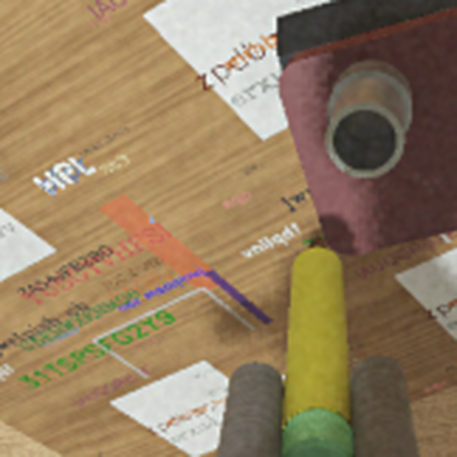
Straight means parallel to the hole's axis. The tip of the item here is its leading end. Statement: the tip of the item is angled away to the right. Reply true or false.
false

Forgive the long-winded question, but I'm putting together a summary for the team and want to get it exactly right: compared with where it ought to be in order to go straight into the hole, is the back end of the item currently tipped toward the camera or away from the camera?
Toward

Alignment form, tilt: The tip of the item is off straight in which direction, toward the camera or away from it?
The tip is off straight by 2° away from the camera.

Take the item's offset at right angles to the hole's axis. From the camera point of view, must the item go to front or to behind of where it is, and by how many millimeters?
To front, 26.1 mm

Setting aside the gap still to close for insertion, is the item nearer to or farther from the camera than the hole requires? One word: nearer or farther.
farther

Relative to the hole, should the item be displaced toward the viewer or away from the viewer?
Toward the viewer

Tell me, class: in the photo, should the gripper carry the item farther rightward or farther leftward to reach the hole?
It should carry it farther rightward.

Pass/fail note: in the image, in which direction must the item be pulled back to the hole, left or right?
Right
